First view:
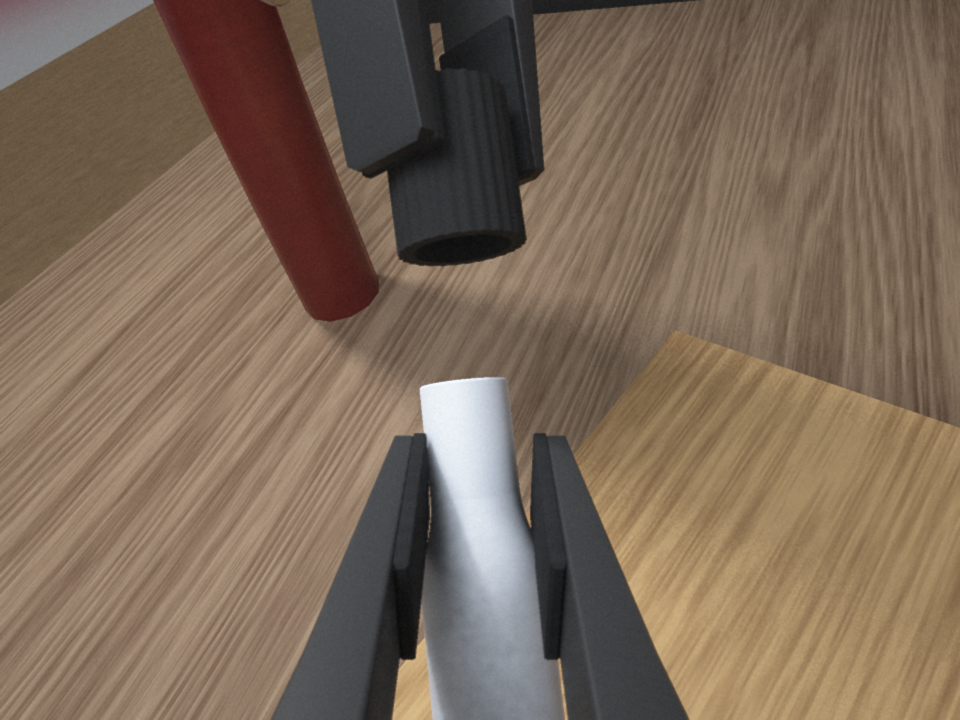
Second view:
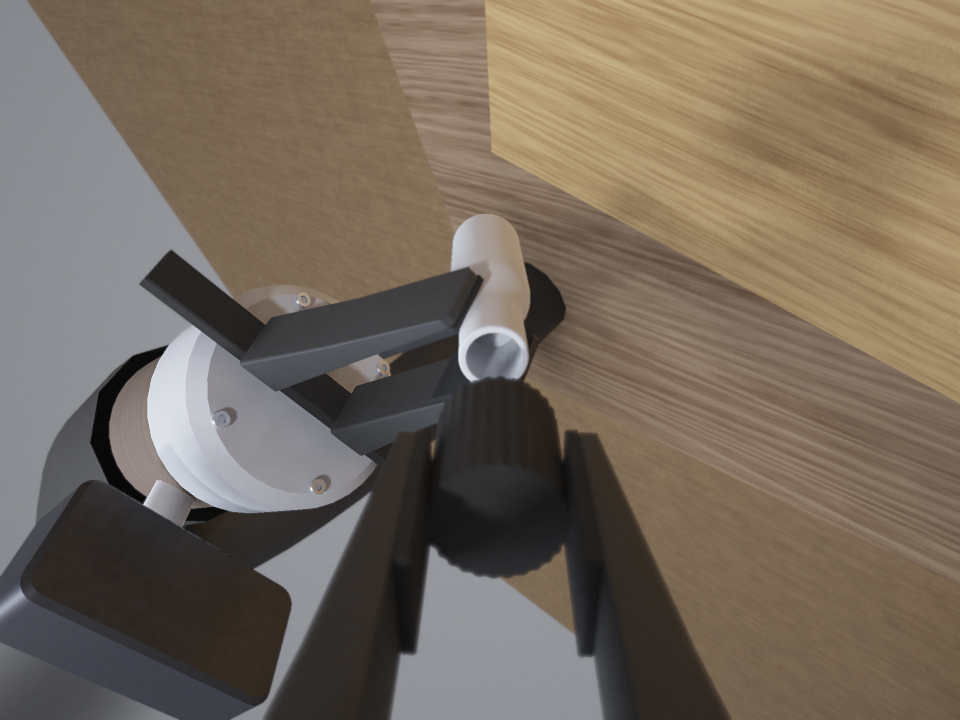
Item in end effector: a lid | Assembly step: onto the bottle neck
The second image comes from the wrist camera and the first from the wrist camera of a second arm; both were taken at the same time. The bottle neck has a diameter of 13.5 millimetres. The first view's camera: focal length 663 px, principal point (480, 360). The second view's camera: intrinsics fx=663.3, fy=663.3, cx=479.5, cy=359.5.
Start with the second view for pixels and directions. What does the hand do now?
Tilt the lid's tail end 2 degrees right, pivoting on its leading end. Shift the lid 2.7 mm toward the camera. Then push it straight on.
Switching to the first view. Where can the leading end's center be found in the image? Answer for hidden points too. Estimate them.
(462, 249)
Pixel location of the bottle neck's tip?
(463, 383)
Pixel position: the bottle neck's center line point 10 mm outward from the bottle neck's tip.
(456, 318)
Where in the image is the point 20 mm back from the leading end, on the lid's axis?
(445, 124)
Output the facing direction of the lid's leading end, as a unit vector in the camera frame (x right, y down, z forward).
[0.13, 0.99, -0.08]
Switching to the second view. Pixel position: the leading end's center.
(497, 428)
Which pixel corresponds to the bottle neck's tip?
(493, 358)
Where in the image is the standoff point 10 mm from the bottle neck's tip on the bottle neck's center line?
(495, 383)
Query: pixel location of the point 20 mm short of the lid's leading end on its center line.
(497, 507)
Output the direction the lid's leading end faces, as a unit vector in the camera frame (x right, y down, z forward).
[0.02, -0.46, 0.89]
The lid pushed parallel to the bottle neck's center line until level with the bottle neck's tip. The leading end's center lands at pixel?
(493, 370)
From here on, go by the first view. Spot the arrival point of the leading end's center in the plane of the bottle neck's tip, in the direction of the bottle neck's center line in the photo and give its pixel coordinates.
(476, 380)
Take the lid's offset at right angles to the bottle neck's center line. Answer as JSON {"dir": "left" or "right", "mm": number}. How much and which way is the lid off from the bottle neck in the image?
{"dir": "right", "mm": 2.0}
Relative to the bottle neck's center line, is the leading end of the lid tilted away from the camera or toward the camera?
away
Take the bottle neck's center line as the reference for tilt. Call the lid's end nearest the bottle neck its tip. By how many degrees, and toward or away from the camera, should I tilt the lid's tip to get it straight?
2 degrees, toward the camera.
